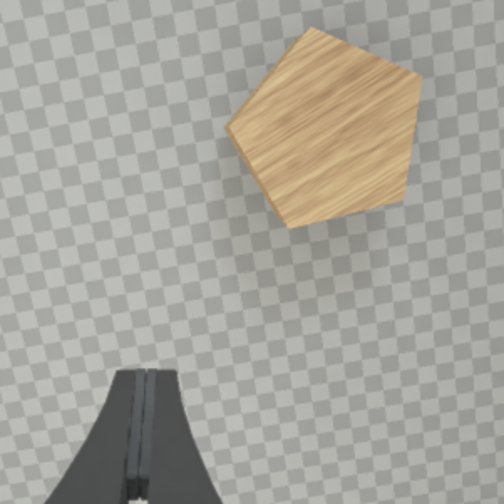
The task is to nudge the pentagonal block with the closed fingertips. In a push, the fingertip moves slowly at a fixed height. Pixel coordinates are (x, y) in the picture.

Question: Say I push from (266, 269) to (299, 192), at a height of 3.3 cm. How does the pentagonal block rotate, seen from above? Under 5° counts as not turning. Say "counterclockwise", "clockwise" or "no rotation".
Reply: no rotation

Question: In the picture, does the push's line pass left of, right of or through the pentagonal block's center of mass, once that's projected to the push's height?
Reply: Through it

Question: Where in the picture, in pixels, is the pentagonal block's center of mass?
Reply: (320, 133)
